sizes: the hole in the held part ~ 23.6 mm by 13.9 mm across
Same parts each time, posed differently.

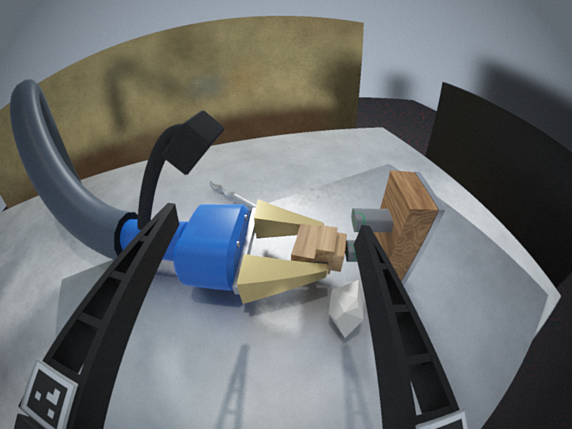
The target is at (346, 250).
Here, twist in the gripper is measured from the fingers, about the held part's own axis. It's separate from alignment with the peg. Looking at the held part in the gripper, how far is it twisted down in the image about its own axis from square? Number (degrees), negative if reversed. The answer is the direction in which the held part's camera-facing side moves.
0.0

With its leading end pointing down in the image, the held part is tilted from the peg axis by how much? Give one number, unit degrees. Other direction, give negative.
8.6

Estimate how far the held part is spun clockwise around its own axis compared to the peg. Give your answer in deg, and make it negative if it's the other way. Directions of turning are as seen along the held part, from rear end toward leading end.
-2.7
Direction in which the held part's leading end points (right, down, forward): [0.97, 0.15, -0.21]
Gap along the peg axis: 3.1 mm

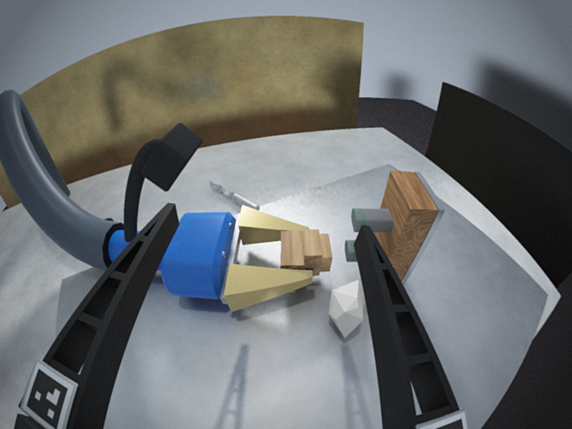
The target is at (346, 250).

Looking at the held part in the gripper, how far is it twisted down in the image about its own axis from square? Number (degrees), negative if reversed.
0.0

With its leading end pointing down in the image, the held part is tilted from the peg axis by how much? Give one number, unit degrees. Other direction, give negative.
-2.2

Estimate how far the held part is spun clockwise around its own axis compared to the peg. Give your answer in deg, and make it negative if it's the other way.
0.0
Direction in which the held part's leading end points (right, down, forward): [1.00, -0.01, -0.02]
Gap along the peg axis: 15.6 mm

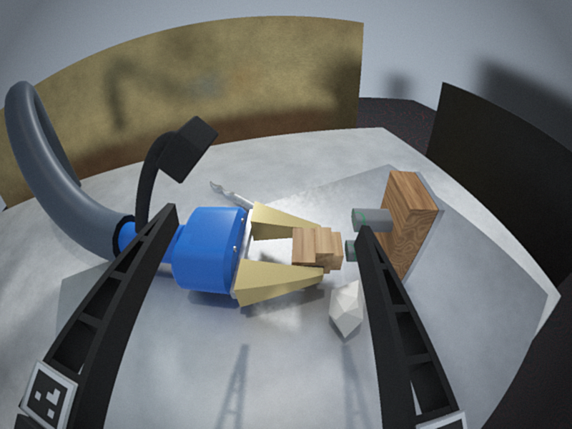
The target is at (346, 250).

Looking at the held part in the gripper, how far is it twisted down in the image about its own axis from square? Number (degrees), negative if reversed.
0.0

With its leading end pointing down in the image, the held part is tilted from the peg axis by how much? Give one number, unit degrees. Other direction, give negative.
0.0

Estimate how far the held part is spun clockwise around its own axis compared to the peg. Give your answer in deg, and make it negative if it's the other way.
0.0
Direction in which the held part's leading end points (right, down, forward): [1.00, 0.02, -0.06]
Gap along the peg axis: 5.6 mm

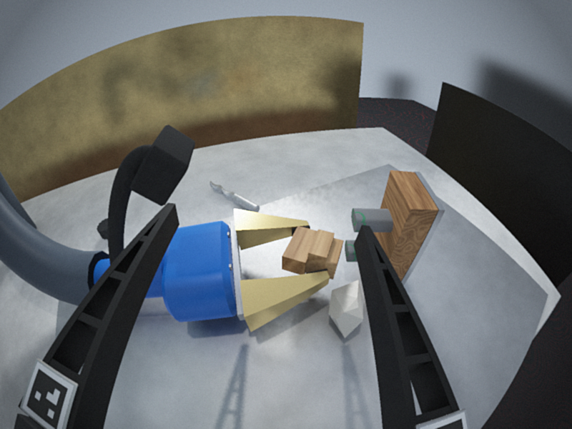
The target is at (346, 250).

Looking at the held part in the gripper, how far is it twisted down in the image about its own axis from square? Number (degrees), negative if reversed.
-4.1

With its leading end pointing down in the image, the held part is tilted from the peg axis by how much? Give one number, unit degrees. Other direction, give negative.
13.9

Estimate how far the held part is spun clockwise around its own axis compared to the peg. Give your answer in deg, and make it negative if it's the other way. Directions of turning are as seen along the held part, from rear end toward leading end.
-4.3
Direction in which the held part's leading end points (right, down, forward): [0.93, 0.23, -0.27]
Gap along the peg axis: 9.3 mm

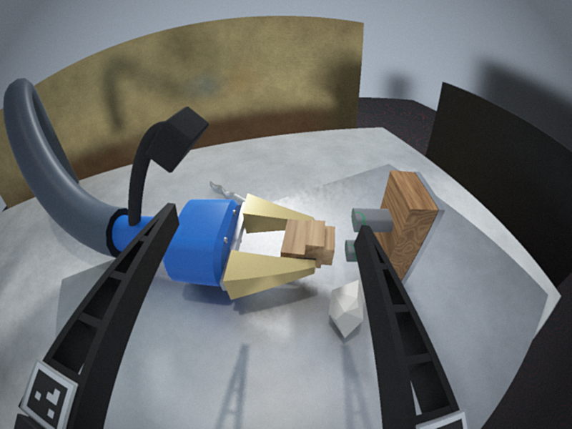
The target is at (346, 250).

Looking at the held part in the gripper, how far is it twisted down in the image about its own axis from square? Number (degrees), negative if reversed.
0.0

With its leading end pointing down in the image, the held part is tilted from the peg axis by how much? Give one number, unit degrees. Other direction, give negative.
4.5

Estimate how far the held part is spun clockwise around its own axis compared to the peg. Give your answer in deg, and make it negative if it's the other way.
0.0
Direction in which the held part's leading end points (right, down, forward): [0.99, 0.09, -0.13]
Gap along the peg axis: 12.8 mm

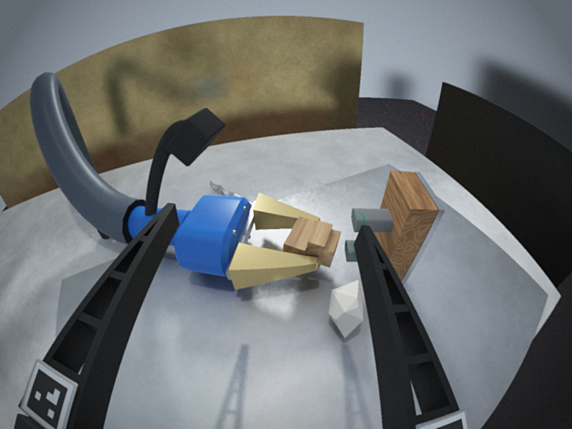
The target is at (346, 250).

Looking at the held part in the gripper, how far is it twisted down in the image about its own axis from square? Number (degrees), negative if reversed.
0.3

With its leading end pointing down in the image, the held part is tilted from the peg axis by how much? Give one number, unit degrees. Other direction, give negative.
16.3

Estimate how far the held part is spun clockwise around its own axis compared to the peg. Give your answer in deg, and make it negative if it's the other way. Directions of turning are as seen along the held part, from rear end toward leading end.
-2.1
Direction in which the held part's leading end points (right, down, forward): [0.93, 0.27, -0.26]
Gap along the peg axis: 9.6 mm
